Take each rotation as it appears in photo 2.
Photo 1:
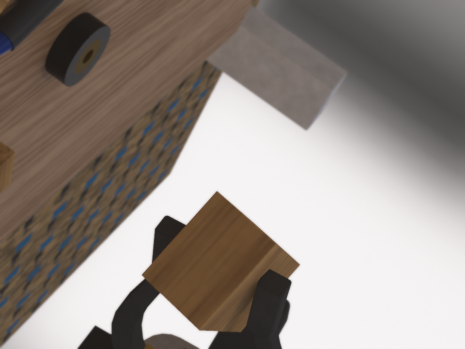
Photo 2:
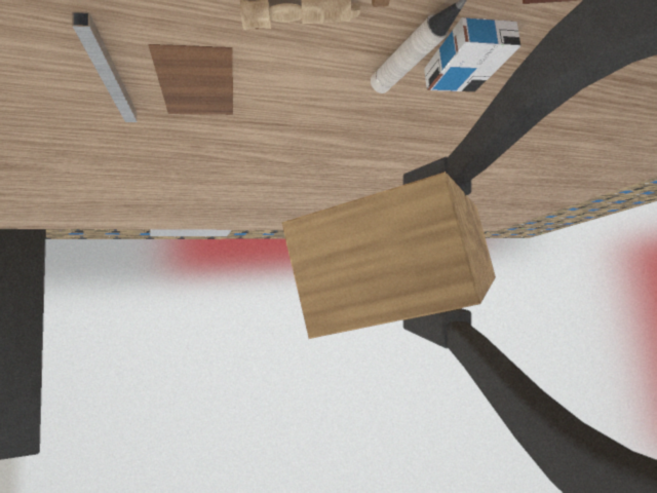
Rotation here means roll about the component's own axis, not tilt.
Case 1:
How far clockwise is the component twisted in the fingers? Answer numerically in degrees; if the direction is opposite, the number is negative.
-14

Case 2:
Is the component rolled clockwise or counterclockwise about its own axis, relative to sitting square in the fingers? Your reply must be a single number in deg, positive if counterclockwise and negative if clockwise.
14
